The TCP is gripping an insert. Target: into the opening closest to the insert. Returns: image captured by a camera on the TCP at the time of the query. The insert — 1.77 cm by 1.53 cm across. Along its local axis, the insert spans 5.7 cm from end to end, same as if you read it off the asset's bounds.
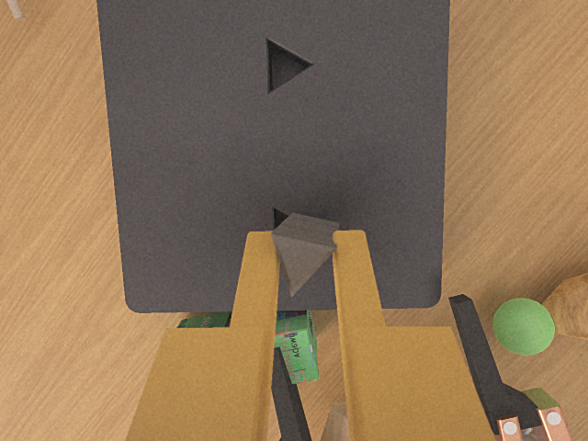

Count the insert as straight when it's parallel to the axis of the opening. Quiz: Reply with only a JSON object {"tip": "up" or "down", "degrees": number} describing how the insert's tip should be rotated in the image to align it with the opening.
{"tip": "up", "degrees": 4}
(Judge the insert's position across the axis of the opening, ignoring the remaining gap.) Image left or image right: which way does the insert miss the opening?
Image right
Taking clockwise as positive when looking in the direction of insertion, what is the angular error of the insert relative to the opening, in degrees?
-17°
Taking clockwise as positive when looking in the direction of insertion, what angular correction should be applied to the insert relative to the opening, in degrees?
17°
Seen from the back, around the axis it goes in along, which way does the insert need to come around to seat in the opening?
Clockwise
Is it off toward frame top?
Yes
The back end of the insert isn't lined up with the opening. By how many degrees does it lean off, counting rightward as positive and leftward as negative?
-5°
